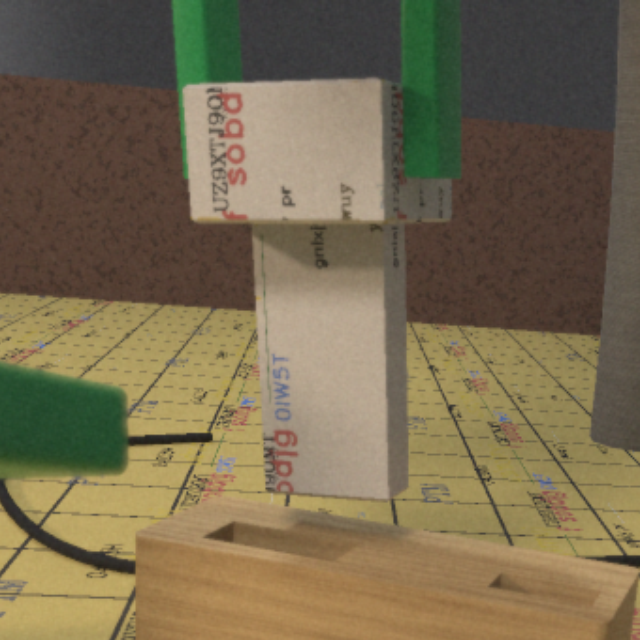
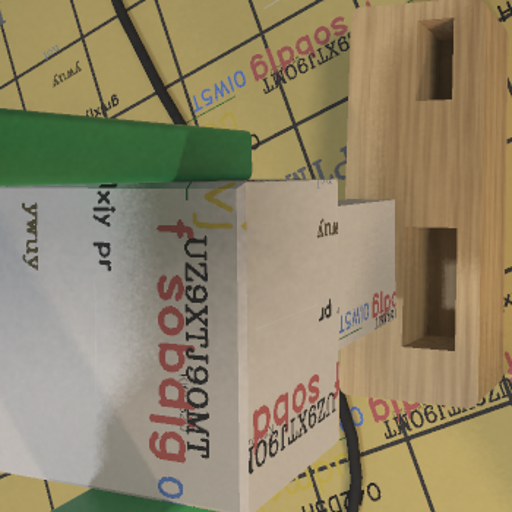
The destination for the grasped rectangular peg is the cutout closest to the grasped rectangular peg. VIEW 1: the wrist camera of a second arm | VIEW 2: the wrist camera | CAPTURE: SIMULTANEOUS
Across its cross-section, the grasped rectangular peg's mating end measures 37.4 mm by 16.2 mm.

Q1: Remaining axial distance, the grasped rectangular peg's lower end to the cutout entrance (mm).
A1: 12.1 mm
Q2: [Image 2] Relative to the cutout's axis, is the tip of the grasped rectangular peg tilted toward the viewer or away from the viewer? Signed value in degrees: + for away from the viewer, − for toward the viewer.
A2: -1
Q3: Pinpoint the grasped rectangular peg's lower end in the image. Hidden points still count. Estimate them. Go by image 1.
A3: (337, 492)
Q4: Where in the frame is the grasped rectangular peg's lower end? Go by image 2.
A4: (373, 257)
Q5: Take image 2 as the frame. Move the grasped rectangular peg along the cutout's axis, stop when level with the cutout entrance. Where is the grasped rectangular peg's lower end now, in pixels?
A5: (387, 256)
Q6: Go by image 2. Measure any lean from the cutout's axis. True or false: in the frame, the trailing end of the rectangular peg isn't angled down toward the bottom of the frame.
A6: False
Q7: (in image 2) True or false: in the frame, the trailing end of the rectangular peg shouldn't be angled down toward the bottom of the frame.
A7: True
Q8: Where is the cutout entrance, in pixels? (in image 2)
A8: (429, 287)
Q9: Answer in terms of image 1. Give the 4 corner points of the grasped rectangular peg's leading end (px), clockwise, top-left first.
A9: (271, 493), (292, 483), (403, 491), (386, 502)
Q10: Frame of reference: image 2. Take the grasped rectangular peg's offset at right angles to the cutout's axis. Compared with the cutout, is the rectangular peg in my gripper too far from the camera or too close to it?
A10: It's too far from the camera.
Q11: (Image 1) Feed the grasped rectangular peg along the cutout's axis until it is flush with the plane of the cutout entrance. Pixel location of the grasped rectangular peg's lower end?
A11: (335, 532)
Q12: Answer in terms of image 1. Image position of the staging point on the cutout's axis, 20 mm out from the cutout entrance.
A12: (284, 471)
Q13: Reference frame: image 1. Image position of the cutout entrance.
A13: (281, 540)
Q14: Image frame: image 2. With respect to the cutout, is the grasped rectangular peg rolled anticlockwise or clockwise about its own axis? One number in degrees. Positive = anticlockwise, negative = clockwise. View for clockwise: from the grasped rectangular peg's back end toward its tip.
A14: 0
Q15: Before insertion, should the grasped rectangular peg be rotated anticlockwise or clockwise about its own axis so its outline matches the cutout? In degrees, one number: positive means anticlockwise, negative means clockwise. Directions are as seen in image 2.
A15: 0
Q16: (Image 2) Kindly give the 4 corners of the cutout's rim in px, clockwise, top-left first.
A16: (404, 226), (457, 228), (454, 351), (401, 346)
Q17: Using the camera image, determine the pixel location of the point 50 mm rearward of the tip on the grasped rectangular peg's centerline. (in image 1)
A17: (331, 314)
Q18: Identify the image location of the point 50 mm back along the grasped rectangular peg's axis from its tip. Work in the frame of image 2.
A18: (290, 283)
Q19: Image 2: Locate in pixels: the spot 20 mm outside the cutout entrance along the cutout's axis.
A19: (407, 293)
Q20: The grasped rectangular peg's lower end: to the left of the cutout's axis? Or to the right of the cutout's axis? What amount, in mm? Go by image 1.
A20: right, 15.2 mm
